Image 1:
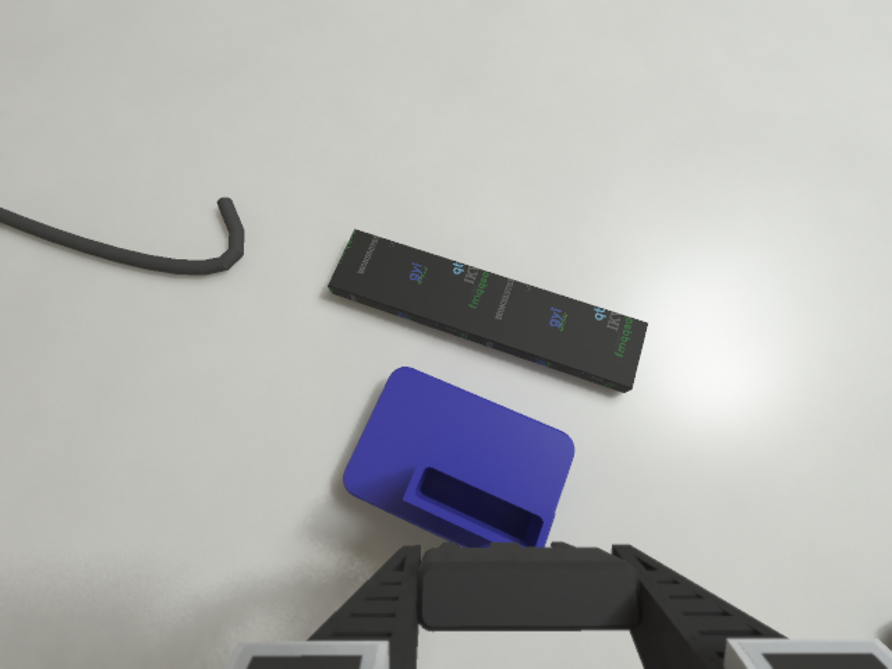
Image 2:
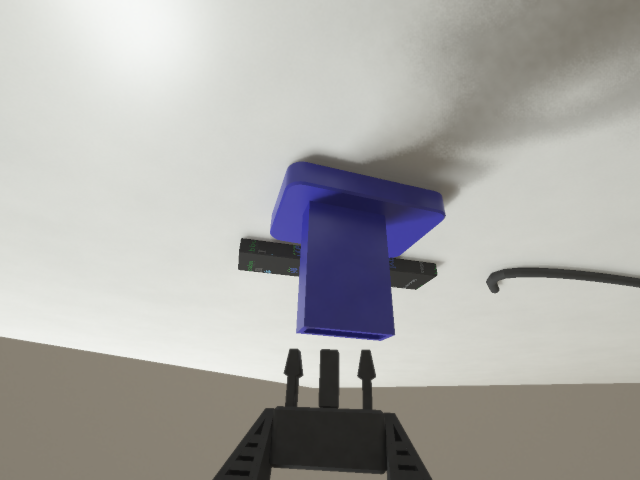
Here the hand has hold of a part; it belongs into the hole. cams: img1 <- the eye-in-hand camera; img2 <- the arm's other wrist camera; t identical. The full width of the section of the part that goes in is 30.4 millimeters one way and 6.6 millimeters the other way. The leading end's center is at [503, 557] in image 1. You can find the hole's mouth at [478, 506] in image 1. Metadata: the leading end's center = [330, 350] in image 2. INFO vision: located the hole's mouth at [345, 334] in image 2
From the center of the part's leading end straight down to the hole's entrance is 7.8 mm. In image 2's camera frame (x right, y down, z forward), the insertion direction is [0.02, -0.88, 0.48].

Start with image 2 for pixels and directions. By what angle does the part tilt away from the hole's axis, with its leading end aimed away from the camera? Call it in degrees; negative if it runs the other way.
0.2
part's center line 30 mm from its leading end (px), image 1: [525, 591]
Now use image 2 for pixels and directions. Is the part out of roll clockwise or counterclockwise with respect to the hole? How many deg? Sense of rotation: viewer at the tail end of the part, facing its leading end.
counterclockwise, 23.6°
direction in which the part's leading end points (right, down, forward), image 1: [0.00, 0.29, 0.96]
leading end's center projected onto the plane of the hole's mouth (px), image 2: [330, 327]
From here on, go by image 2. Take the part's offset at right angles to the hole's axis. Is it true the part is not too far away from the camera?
Yes
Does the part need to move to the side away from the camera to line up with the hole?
Yes
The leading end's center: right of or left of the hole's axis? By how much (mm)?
left, 6 mm
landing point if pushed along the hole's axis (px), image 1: [500, 552]
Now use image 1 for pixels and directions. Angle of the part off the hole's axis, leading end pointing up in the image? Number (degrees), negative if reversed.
0.3
